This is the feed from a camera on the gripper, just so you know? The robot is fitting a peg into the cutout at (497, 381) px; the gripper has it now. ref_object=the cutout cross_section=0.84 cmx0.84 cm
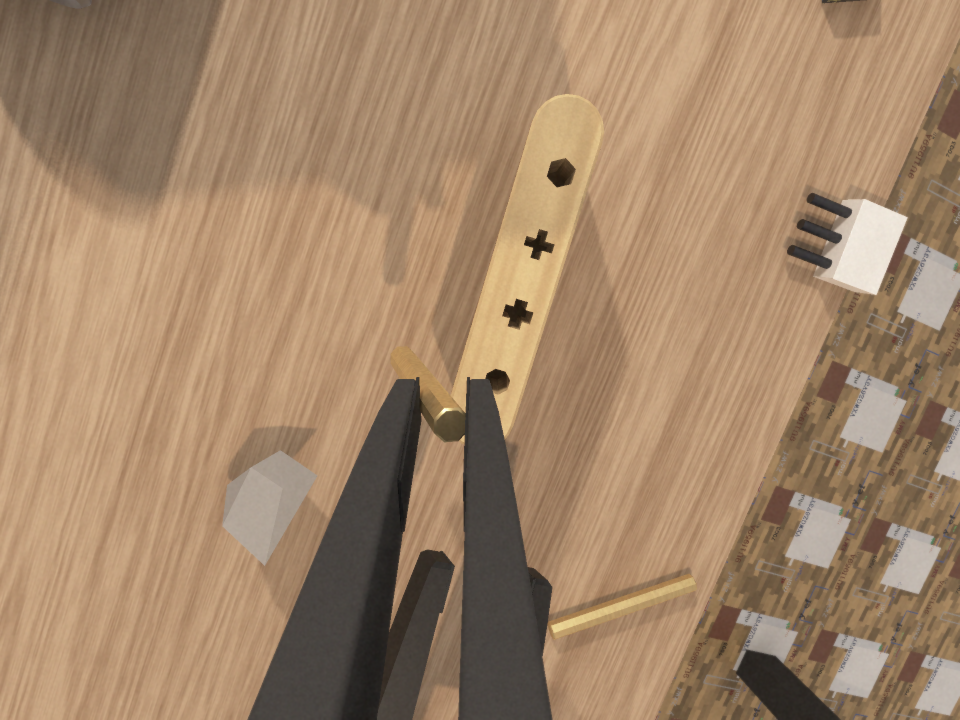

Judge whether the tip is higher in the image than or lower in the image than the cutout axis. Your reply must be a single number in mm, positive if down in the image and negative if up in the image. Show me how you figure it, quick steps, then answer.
Tip at (402, 357), cutout at (497, 381)
Gap along the axis ≈ 1.2 mm
Pushed straight in, it lands at (402, 357)
Its miss has a component of 24.2 px up in the image
Scale that way ≈ 2.89 px/mm
Offset = 24.2 / 2.89 = 8.4 mm
Answer: -8.4
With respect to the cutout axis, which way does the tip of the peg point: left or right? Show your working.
Tip at (402, 357)
50 mm back along its center line: (430, 396)
If it were straight, that would be at (376, 384)
The difference has a component of 52.5 px right
At about 3.78 px/mm, that's 52.5 / 3.78 = 13.9 mm
Its back end leans asin(13.9 / 50) = 16° that way, so its tip points left
Answer: left
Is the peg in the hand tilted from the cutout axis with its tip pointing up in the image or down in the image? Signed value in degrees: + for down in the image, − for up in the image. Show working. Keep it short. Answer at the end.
Tip at (402, 357)
50 mm back along its center line: (430, 396)
If it were straight, that would be at (376, 384)
The difference has a component of 12.9 px down in the image
At about 3.72 px/mm, that's 12.9 / 3.72 = 3.5 mm
Its back end leans asin(3.5 / 50) = 4° that way, so its tip points up in the image
Answer: -4
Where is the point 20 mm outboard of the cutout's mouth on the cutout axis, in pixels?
(497, 393)
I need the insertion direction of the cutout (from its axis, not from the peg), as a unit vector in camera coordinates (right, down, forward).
[0.01, -0.14, 0.99]
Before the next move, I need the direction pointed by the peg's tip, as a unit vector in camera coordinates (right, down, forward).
[-0.26, -0.21, 0.94]
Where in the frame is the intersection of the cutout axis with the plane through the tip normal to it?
(497, 382)
